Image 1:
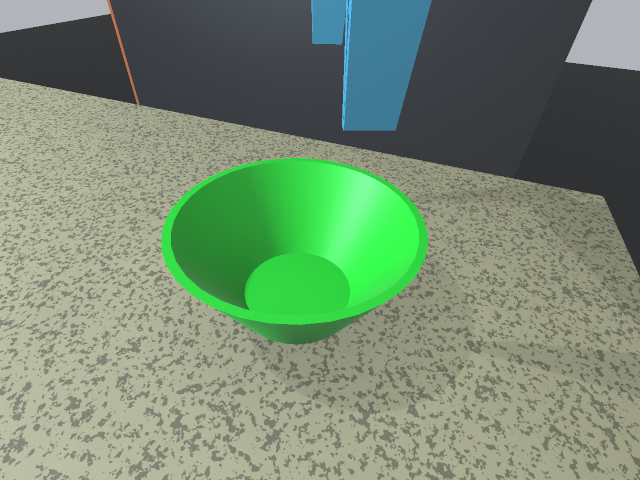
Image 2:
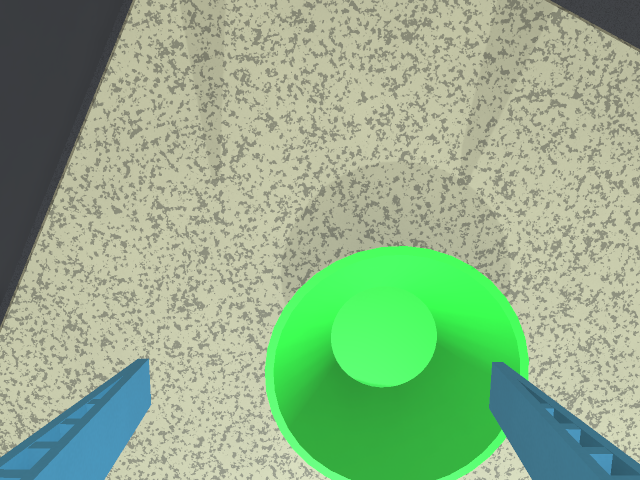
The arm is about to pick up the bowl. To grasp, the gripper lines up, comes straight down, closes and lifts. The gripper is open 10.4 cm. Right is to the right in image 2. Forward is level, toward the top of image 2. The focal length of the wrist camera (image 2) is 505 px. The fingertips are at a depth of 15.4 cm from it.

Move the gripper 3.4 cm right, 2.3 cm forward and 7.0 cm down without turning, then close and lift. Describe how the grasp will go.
It slips out as the fingers close.
